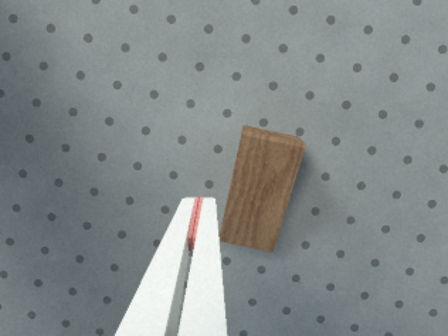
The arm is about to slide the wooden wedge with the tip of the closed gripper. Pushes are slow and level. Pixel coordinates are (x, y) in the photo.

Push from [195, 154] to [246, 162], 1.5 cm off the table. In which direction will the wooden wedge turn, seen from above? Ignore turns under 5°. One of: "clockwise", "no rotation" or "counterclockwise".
clockwise

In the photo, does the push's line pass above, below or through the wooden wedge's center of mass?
Above it
